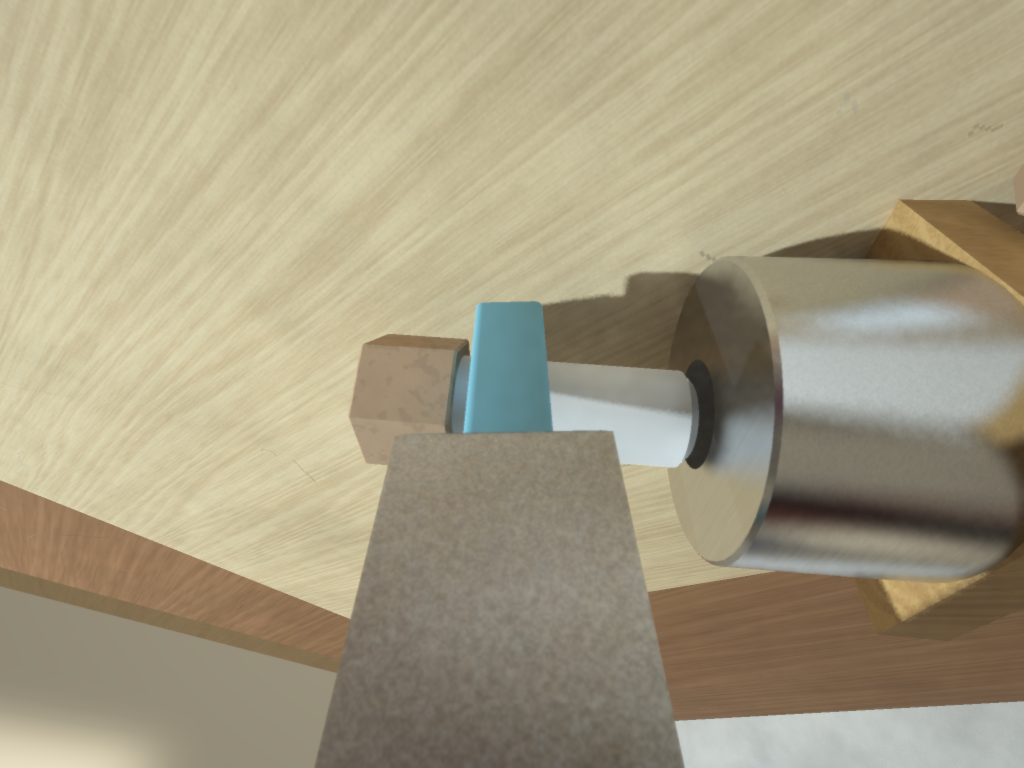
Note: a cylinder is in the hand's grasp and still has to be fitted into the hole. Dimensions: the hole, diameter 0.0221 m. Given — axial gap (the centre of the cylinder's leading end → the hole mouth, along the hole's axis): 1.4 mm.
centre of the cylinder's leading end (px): [684, 419]
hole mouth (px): [694, 413]
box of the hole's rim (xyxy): [678, 359, 714, 469]
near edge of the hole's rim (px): [714, 414]
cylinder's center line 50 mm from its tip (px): [444, 401]
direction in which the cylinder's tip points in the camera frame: [1.00, 0.07, -0.06]
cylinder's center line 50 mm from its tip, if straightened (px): [446, 407]
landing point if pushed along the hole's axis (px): [691, 420]
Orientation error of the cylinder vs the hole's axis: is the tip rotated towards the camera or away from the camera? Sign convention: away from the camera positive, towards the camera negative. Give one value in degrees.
2
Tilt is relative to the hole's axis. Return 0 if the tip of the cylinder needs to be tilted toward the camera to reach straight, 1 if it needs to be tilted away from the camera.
0
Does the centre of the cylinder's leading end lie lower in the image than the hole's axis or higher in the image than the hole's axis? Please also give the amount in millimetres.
lower, 1 mm
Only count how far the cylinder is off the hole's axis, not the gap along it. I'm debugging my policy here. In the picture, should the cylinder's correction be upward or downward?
Upward
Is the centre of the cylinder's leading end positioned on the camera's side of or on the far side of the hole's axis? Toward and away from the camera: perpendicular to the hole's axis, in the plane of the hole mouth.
far side
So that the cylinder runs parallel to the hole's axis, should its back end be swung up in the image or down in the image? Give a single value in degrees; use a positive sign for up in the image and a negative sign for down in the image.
-1
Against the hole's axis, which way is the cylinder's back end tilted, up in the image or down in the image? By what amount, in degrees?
up, 1 deg
